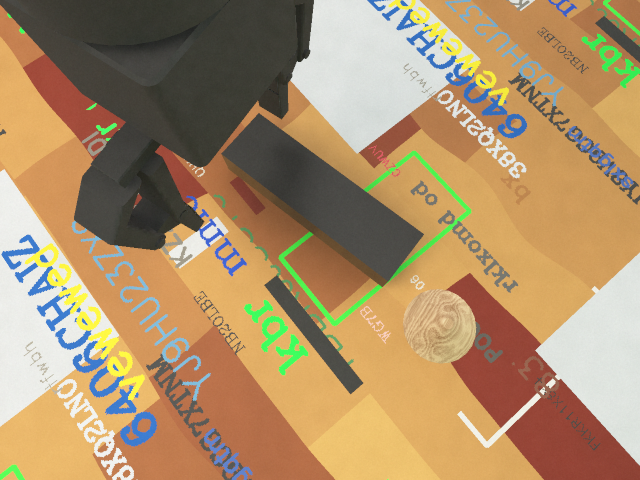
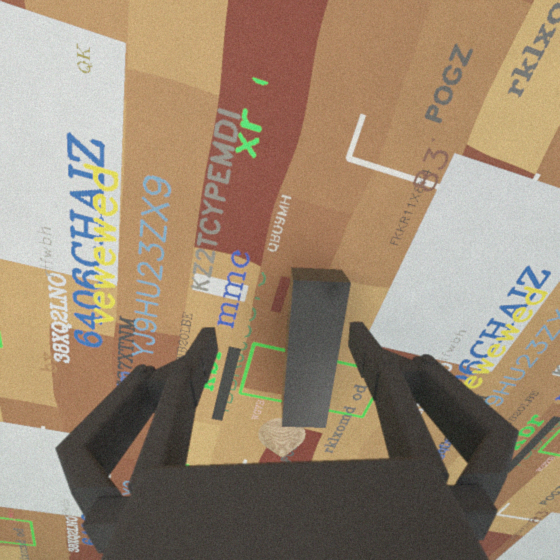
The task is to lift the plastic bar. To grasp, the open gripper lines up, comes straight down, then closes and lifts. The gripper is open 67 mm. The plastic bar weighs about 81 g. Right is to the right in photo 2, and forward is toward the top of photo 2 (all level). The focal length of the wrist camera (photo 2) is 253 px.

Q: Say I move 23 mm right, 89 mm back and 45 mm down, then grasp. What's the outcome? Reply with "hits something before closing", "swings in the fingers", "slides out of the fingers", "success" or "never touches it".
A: success
